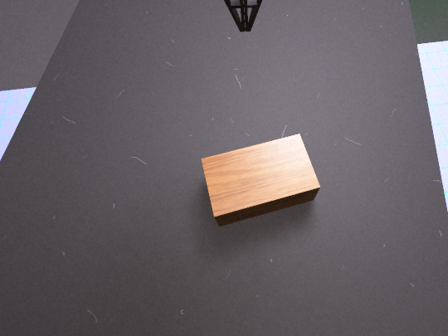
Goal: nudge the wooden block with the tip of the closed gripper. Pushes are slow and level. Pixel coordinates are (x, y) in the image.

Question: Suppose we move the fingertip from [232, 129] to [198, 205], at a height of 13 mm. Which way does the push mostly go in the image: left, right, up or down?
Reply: down

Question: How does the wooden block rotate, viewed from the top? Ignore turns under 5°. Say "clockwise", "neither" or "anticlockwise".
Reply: anticlockwise
